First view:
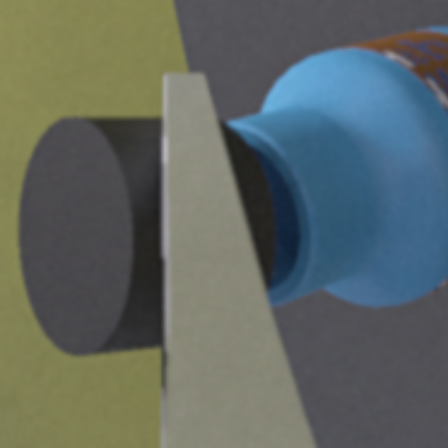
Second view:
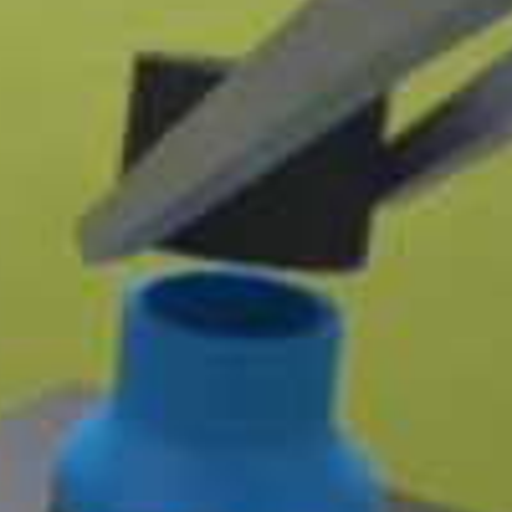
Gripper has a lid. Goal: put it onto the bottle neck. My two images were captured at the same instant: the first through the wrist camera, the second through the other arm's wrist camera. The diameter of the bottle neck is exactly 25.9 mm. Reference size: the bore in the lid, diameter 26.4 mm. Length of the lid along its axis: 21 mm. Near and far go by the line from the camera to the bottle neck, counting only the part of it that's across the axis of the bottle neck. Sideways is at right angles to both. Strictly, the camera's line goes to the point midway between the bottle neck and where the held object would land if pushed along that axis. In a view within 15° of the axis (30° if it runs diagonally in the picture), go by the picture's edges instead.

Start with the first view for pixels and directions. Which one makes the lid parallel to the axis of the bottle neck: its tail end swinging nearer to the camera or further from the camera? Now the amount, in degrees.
2 degrees nearer
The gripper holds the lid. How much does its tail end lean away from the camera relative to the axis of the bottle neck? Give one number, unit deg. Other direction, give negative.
2
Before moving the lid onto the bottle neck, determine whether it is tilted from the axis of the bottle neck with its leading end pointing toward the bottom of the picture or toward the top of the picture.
down
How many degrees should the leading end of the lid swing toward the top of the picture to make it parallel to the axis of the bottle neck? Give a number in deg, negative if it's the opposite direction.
13
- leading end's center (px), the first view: (208, 227)
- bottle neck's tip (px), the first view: (244, 215)
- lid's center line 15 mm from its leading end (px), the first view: (113, 232)
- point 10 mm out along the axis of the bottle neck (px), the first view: (189, 233)
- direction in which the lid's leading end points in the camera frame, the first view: [0.85, 0.06, 0.52]
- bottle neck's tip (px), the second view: (232, 302)
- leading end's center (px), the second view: (237, 250)
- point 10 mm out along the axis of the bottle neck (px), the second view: (240, 222)
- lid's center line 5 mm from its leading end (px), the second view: (243, 207)
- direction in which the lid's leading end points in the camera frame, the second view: [-0.11, 0.98, 0.15]
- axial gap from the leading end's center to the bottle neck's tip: 7 mm
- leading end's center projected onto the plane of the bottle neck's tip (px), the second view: (231, 303)
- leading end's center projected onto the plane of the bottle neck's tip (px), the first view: (244, 215)
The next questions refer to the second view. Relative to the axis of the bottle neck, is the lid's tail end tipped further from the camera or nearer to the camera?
further
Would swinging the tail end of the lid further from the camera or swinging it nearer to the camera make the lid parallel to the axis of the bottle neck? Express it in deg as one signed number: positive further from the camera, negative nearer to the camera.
-13
